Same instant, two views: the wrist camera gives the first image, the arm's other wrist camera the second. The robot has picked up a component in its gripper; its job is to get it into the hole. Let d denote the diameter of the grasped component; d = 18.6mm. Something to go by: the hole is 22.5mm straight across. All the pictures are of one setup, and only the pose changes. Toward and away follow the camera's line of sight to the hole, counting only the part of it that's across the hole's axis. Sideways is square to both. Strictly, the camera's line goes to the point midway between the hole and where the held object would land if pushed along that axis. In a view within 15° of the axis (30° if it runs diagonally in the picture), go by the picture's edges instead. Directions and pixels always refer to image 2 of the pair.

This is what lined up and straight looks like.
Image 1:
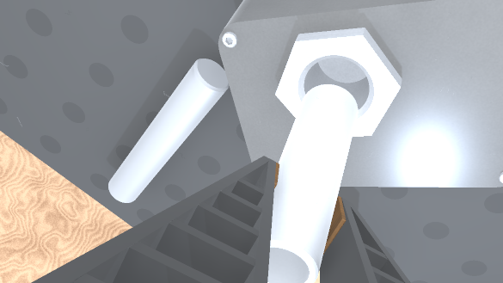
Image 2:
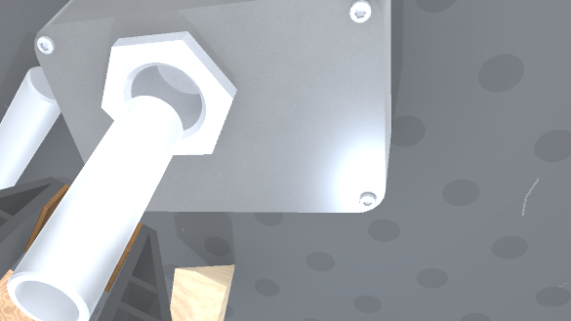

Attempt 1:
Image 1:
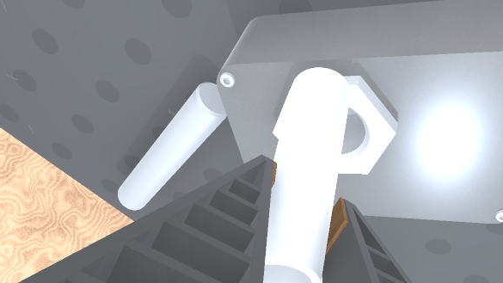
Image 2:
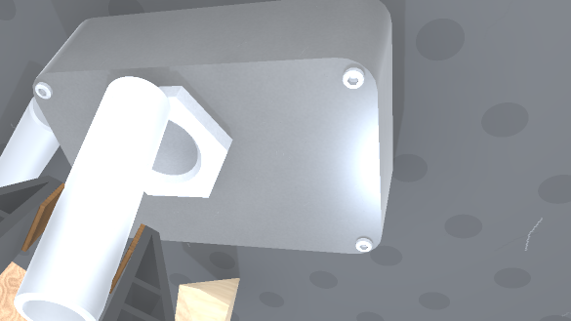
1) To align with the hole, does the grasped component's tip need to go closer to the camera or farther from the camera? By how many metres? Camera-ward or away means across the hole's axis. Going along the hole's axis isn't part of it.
farther, 0.013 m

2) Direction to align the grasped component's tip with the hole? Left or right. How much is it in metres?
right, 0.012 m
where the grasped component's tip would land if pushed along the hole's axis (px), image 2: (139, 101)

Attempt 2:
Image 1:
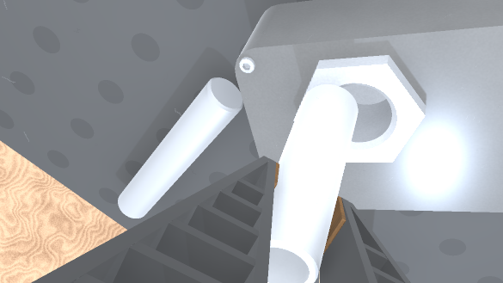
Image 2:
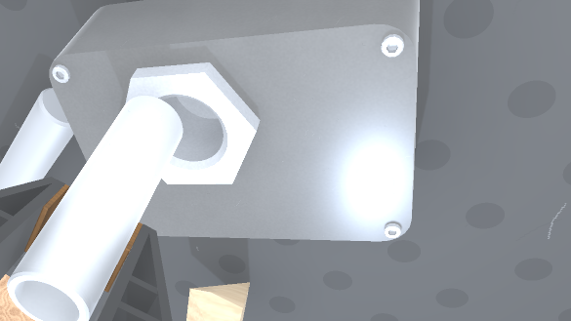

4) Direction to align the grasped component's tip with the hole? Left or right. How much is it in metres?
right, 0.009 m
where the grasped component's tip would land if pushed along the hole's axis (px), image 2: (154, 120)

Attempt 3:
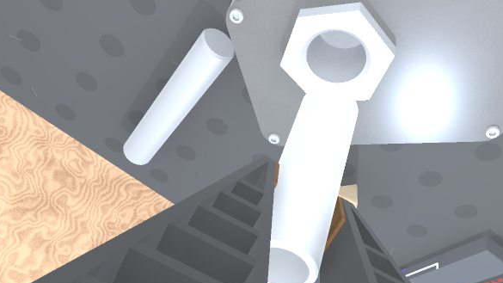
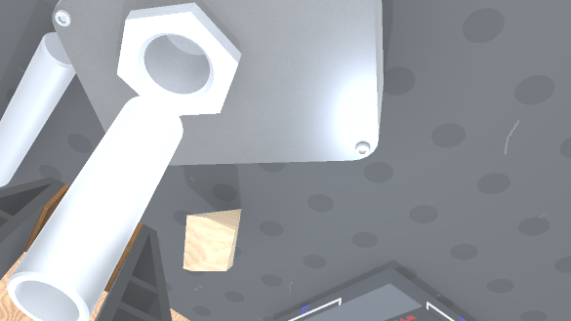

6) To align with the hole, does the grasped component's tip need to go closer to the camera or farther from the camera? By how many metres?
farther, 0.006 m

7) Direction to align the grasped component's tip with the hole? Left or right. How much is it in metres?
0.000 m
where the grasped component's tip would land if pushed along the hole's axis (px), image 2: (181, 55)

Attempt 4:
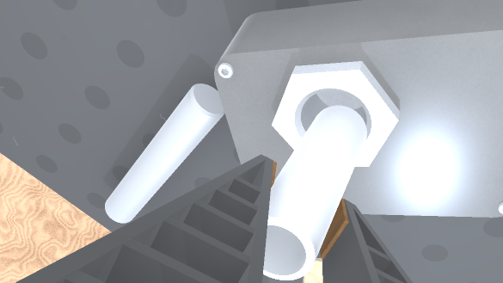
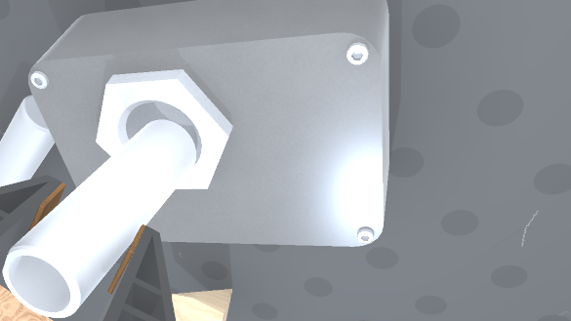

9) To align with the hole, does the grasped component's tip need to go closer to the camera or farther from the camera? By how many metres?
0.000 m

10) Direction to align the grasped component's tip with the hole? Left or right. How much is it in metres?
left, 0.003 m
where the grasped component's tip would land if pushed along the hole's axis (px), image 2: (169, 145)

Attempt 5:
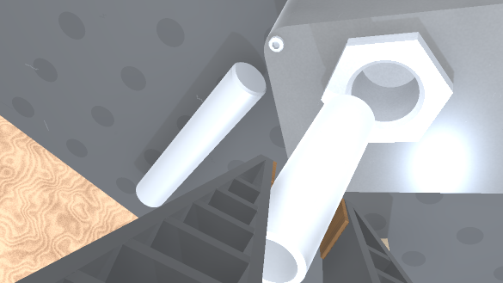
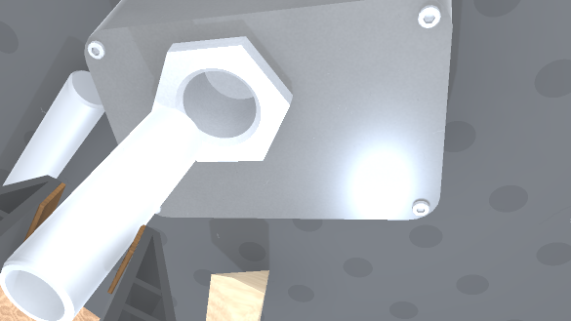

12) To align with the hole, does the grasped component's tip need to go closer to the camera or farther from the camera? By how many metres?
closer, 0.007 m

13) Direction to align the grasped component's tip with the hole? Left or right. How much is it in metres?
right, 0.008 m
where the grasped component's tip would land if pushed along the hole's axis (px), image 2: (184, 114)
